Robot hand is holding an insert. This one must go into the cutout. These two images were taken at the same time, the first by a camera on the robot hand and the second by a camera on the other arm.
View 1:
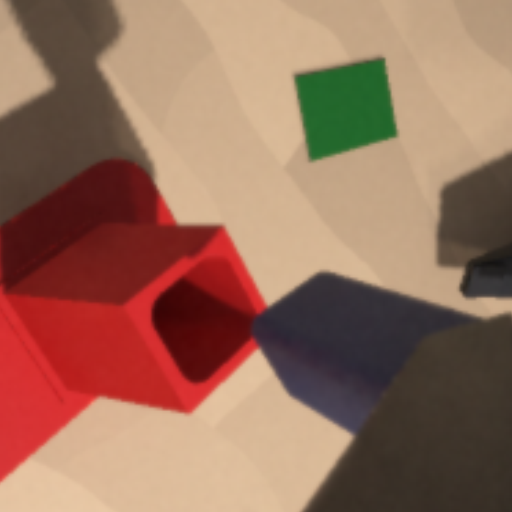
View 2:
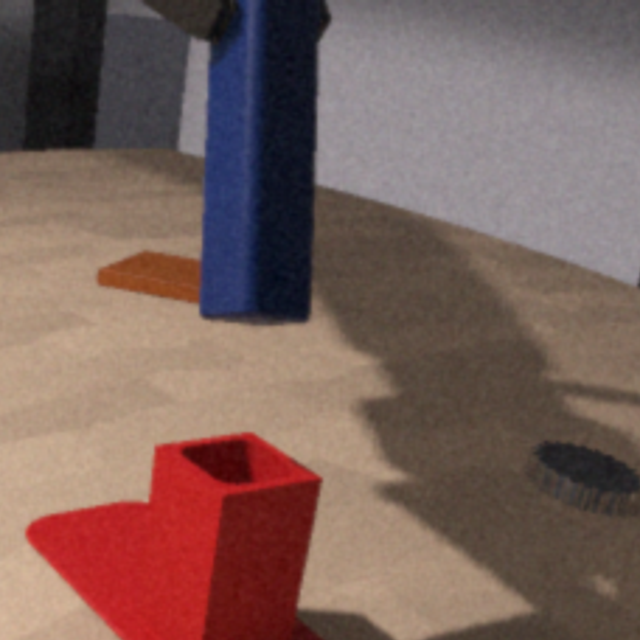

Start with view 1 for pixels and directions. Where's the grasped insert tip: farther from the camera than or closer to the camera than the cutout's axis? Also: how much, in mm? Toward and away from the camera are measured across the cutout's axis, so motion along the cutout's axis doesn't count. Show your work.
View 1: leading end at (311, 334), cutout at (207, 317)
View 2: leading end at (254, 321), cutout at (238, 461)
Let g be the gap along the axis, d the offset away from view 1's camera, and s the offset downward in view 1
s ≈ 1.0 mm
In view 1 it looks 18.6 mm out along the axis: 0.6 g + 0.8 d = 18.6
In view 2 it looks 30.1 mm out along the axis: 0.92 g - 0.39 d + 0.03 s = 30.1
Solving: g = 32.3 mm, d = -1.0 mm
Final answer: closer, 1.0 mm

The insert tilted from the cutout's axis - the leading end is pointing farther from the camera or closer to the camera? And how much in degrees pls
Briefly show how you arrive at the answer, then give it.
Leading end at (311, 334)
30 mm back along its center line: (383, 366)
If it were straight, that would be at (435, 347)
The difference has a component of 41.0 px closer to the camera
At about 4.15 px/mm, that's 41.0 / 4.15 = 9.9 mm
Its rear end leans asin(9.9 / 30) = 19° that way, so its leading end points farther from the camera
Final answer: farther, 19 degrees

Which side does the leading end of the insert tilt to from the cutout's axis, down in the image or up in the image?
up
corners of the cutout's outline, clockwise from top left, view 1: (142, 308), (220, 244), (264, 326), (193, 393)
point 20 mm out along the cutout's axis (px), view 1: (272, 324)
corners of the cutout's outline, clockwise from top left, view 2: (172, 448), (248, 437), (305, 474), (226, 487)
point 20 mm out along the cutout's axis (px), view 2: (250, 377)
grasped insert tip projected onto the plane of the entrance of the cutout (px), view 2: (234, 458)
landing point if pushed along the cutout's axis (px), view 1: (202, 322)
